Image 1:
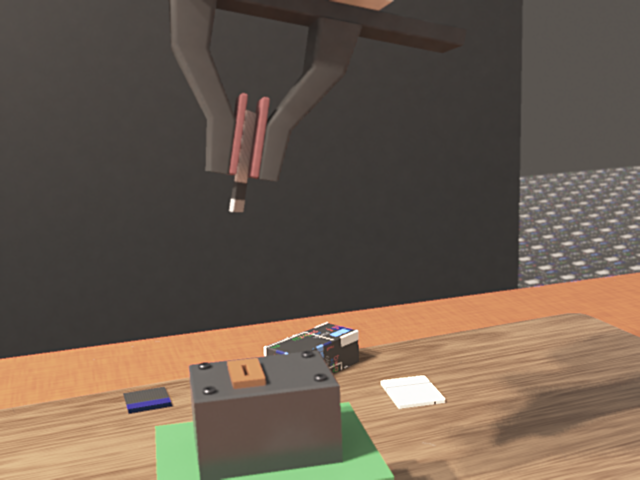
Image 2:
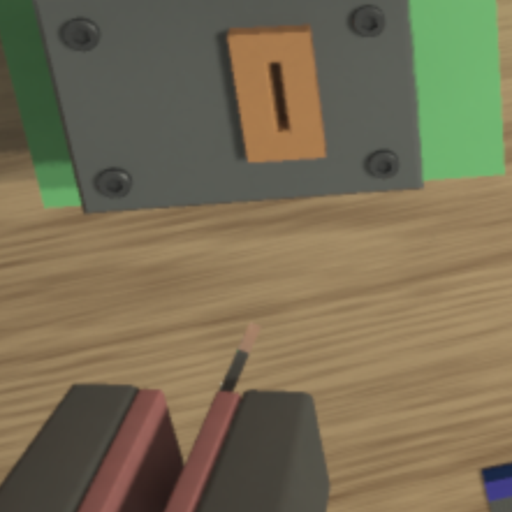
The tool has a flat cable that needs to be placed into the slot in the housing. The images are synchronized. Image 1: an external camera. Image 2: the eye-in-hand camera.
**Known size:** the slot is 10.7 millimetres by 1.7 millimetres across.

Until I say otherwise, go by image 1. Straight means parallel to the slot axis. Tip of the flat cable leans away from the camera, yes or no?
No
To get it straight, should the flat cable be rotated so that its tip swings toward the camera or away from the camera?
Away from the camera
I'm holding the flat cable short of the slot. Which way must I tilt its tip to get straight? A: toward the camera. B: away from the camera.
B
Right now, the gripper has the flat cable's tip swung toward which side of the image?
Left
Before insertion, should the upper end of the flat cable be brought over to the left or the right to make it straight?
left
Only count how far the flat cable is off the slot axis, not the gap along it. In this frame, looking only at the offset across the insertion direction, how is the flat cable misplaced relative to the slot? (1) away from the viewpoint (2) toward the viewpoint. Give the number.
1
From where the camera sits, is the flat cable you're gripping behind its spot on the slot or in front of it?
Behind
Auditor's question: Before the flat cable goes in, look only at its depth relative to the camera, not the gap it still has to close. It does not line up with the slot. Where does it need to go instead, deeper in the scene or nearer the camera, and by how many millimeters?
Nearer the camera, 4.5 mm
